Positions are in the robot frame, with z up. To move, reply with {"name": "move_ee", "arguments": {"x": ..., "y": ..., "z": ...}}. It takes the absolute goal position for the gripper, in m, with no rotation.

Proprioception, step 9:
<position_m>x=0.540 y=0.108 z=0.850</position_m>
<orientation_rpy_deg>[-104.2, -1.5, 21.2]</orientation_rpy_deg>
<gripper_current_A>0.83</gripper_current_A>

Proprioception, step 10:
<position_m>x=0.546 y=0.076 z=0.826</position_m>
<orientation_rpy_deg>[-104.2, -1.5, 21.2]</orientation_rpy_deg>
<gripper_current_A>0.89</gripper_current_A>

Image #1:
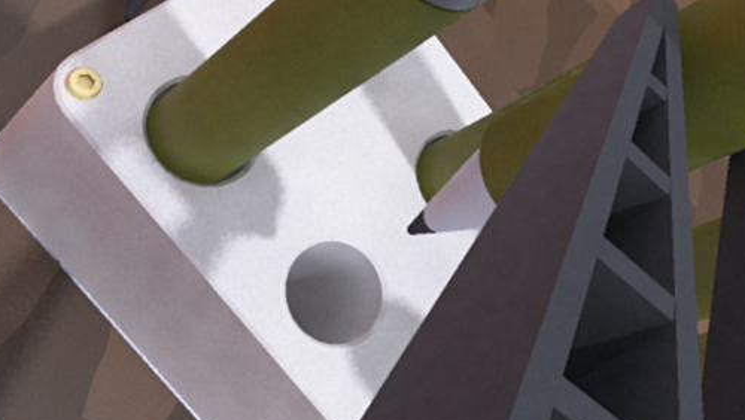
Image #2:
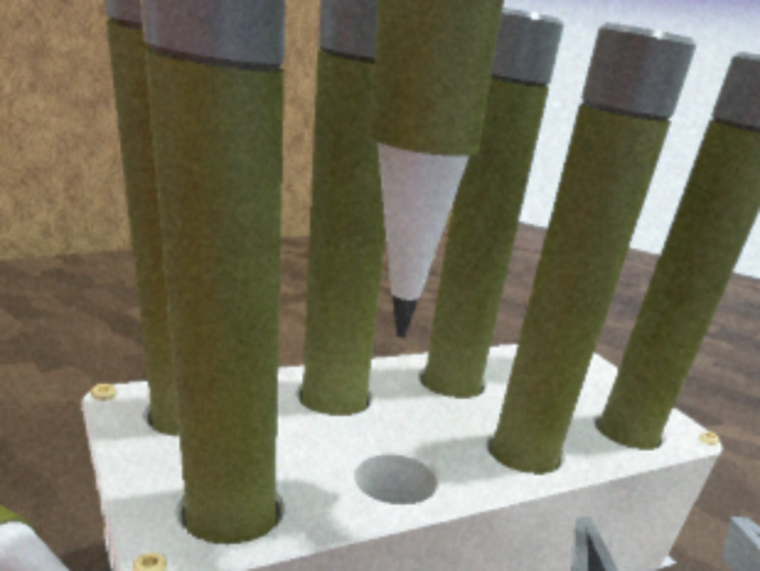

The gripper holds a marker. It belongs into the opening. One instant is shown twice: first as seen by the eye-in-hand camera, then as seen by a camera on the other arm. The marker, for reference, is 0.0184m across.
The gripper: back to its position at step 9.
{"name": "move_ee", "arguments": {"x": 0.540, "y": 0.108, "z": 0.850}}

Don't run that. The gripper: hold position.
{"name": "move_ee", "arguments": {"x": 0.546, "y": 0.076, "z": 0.826}}
